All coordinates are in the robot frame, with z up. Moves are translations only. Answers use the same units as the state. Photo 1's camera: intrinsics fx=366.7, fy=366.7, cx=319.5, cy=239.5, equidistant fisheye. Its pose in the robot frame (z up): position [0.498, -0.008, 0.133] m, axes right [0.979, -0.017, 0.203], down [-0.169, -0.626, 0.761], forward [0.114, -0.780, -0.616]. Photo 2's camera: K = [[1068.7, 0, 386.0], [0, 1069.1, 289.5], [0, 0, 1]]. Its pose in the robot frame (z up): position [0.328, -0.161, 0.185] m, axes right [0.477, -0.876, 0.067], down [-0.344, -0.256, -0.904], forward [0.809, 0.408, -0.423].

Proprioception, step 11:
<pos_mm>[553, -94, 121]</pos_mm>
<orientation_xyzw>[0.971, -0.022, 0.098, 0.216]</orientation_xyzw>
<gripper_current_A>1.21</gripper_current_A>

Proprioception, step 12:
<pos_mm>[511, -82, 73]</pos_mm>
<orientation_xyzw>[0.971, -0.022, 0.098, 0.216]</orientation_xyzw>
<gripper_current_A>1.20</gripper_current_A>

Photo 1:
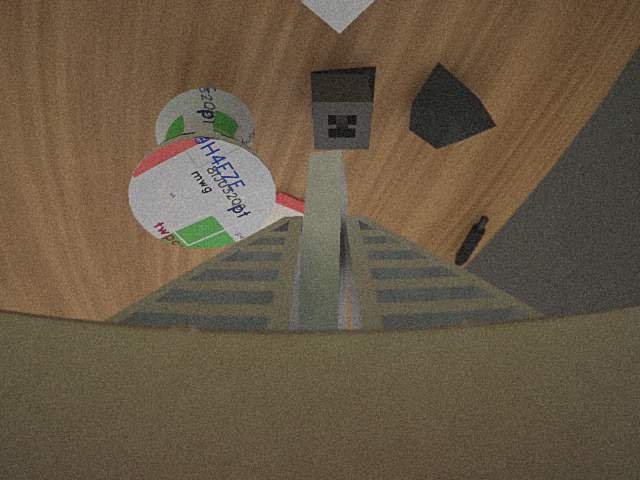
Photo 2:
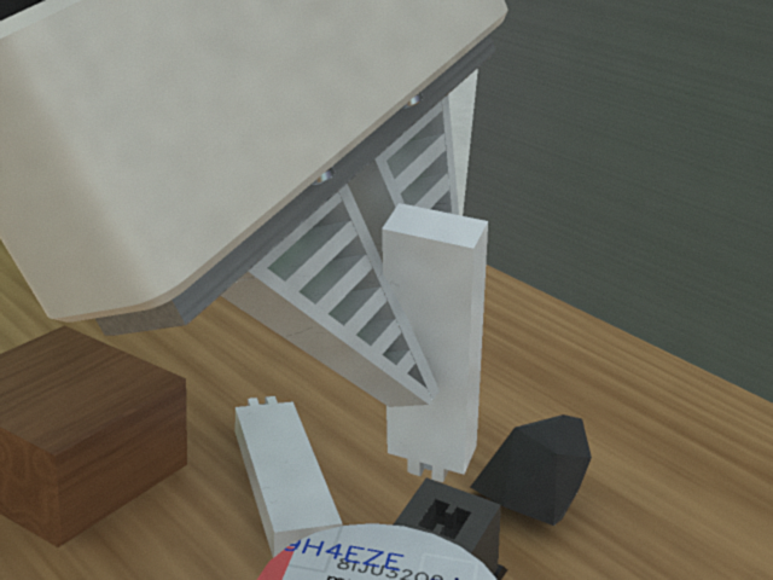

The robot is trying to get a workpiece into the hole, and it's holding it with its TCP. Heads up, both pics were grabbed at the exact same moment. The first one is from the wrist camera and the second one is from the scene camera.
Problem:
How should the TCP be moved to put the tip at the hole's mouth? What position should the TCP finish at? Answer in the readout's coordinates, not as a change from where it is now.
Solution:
[520, -83, 53]
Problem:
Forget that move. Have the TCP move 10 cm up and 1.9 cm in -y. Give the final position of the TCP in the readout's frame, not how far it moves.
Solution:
[511, -101, 173]
